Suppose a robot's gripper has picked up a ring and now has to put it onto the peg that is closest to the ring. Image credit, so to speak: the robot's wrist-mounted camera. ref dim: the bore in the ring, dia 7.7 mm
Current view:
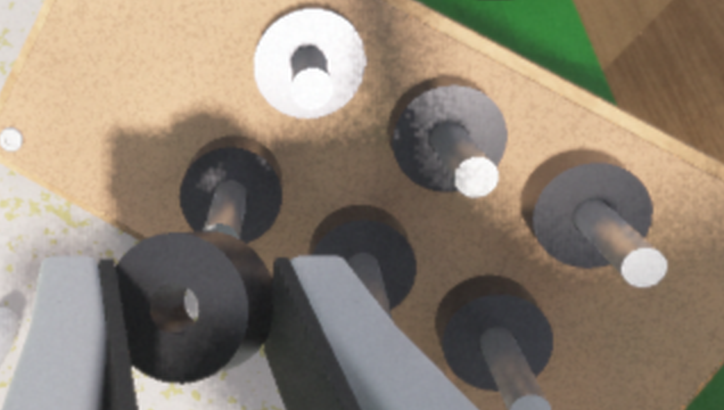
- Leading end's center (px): [207, 301]
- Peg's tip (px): [220, 241]
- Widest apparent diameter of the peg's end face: 38 px
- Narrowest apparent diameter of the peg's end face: 35 px
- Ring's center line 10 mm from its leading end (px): [184, 306]
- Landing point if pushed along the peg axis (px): [221, 238]

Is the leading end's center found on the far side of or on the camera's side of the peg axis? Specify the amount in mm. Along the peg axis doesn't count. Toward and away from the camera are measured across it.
Camera's side, 0.7 mm

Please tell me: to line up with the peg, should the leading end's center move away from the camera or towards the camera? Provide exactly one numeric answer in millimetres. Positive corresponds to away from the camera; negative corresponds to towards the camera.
+0.7

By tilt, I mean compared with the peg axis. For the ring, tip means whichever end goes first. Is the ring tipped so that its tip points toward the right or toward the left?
Its tip points toward the right.

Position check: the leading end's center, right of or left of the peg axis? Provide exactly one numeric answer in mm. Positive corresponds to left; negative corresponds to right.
-0.2

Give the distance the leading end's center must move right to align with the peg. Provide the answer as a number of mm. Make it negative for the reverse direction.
-0.2

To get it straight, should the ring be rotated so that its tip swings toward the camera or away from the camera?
Toward the camera

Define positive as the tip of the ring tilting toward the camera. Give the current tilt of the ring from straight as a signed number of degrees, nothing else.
-10.1
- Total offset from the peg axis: 0.7 mm
